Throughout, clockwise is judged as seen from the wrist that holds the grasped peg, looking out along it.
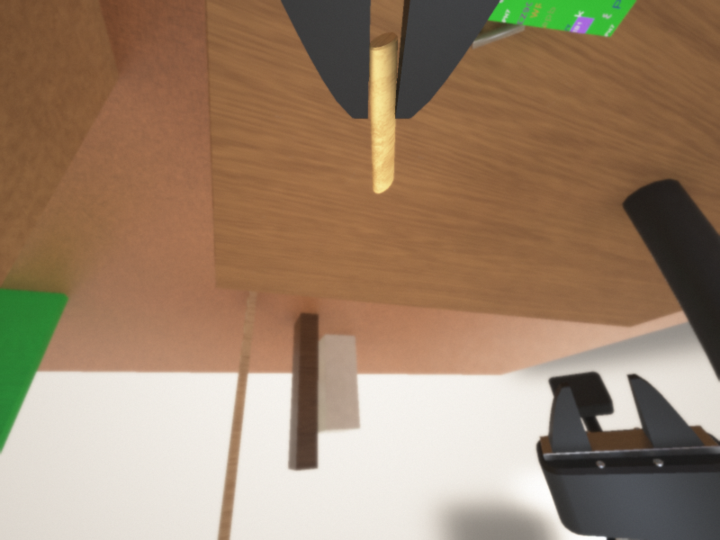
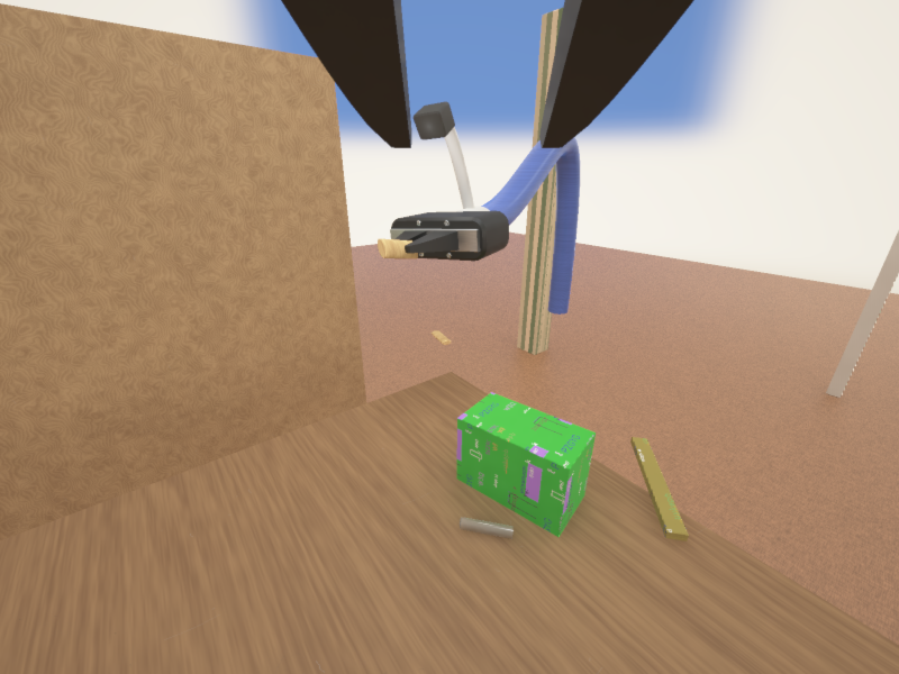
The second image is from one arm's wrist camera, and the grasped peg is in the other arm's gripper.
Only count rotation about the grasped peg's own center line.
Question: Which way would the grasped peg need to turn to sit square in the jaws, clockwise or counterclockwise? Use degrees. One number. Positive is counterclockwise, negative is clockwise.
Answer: 21
